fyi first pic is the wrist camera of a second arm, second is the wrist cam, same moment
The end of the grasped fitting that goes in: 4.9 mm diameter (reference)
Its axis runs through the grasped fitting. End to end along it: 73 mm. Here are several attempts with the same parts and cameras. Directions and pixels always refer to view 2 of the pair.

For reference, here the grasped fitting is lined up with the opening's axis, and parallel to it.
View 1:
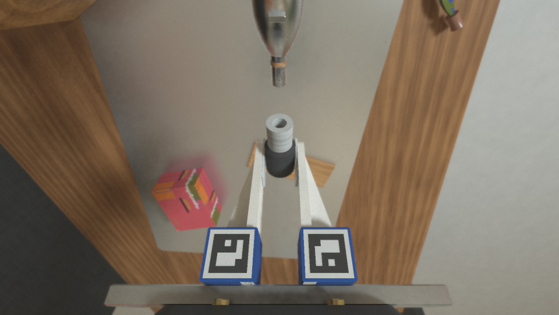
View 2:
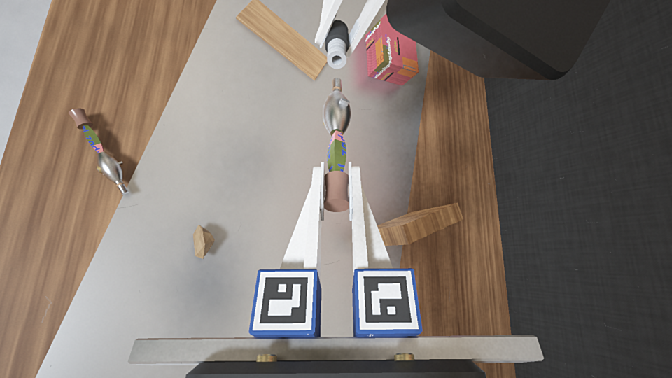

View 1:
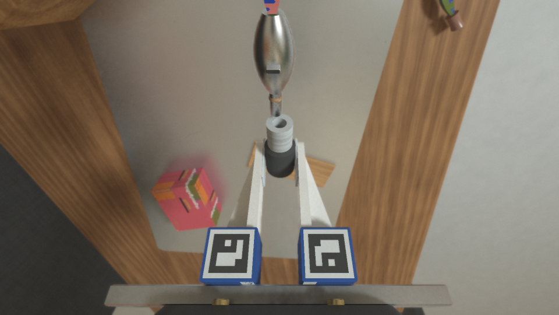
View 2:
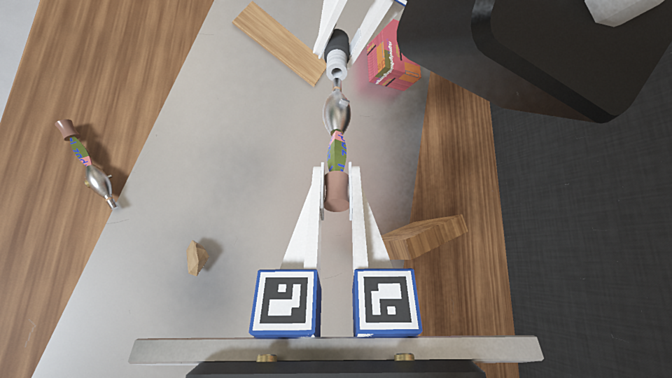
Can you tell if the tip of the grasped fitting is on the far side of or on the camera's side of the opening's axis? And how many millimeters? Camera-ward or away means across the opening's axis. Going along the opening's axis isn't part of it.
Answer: 3.2 mm to the far side
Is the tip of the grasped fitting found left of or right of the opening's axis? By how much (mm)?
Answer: 0.0 mm
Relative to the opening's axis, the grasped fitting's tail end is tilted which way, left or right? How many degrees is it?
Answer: 0.0°
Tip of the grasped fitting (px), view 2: x=336, y=81
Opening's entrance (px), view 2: x=336, y=72
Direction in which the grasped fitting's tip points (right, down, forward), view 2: [-0.01, -0.84, 0.54]

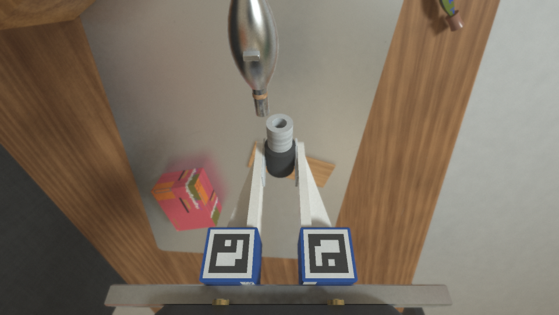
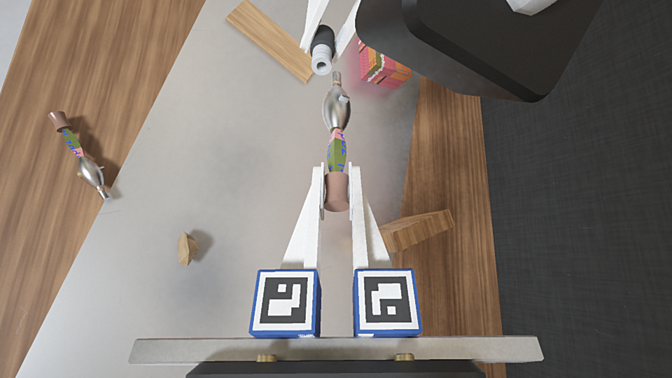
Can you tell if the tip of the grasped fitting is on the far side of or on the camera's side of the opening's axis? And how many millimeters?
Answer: 3.2 mm to the camera's side
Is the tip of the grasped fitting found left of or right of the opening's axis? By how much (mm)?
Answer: 7.7 mm right
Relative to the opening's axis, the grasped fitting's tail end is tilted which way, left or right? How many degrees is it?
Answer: 0.4° right
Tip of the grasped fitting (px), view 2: x=336, y=74
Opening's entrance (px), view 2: x=321, y=66
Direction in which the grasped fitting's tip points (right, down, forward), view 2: [-0.01, -0.87, 0.49]

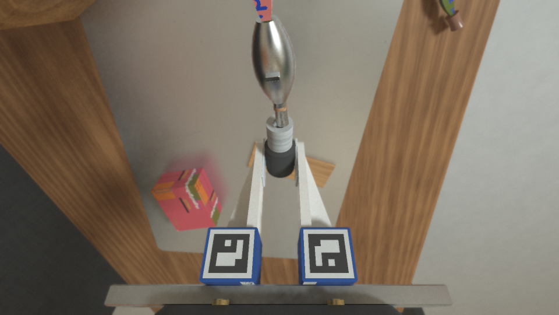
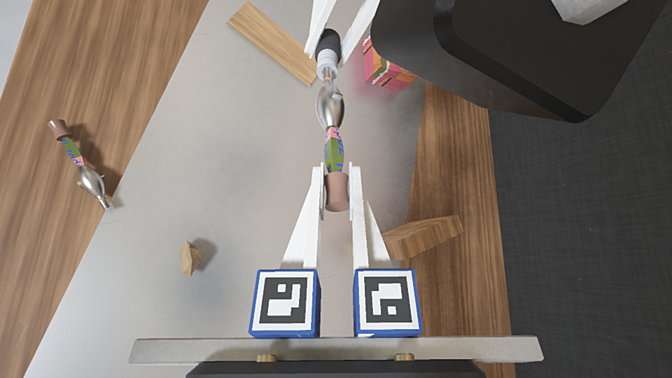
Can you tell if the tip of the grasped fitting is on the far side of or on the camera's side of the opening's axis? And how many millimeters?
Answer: 3.0 mm to the camera's side
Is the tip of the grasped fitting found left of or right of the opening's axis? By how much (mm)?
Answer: 0.1 mm left
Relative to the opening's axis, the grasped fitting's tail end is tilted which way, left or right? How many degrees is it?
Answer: 4.6° right
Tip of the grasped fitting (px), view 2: x=327, y=70
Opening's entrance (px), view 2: x=327, y=72
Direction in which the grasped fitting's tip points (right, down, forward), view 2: [-0.08, -0.89, 0.44]
